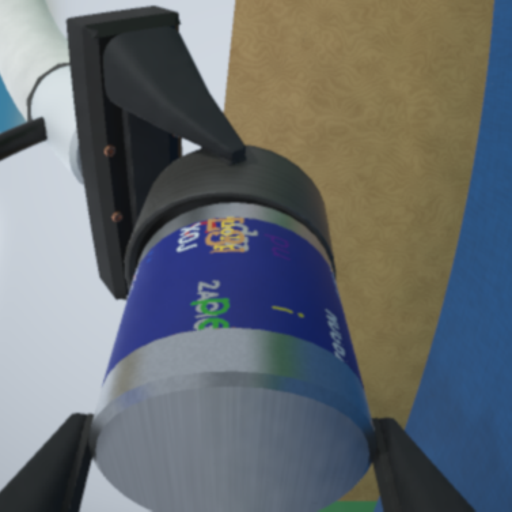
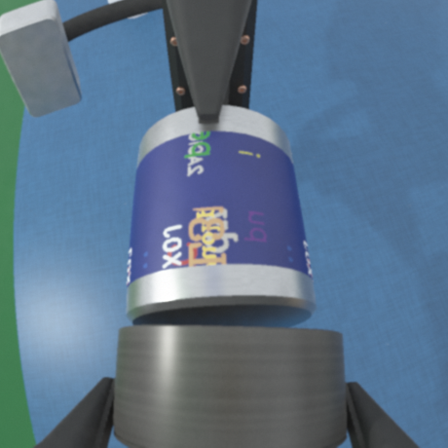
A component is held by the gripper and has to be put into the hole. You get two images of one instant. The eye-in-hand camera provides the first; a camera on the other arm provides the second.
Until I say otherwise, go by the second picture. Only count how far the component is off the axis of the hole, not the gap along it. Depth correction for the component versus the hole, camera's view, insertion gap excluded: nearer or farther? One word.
nearer
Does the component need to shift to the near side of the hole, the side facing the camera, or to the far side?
near
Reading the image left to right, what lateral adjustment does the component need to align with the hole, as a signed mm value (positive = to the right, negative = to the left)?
+2.8 mm
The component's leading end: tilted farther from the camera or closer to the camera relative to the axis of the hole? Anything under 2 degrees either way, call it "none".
closer
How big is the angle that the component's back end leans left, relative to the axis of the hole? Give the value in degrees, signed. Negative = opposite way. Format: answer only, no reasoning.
5
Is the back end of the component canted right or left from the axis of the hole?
left
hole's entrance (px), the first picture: (228, 282)
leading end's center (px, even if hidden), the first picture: (234, 286)
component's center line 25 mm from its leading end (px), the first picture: (233, 338)
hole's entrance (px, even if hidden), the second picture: (230, 338)
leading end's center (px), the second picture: (222, 325)
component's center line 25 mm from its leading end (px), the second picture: (218, 256)
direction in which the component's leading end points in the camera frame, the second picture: [0.09, 0.83, -0.54]
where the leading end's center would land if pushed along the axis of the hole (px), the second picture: (222, 339)
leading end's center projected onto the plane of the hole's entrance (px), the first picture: (235, 276)
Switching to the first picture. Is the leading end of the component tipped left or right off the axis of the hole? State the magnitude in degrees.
3 degrees left
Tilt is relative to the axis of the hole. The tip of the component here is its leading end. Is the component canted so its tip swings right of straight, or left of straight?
Left
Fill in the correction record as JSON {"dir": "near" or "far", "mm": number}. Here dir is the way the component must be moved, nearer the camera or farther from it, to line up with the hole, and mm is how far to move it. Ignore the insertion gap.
{"dir": "far", "mm": 3.0}
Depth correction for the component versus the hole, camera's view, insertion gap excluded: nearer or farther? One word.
farther
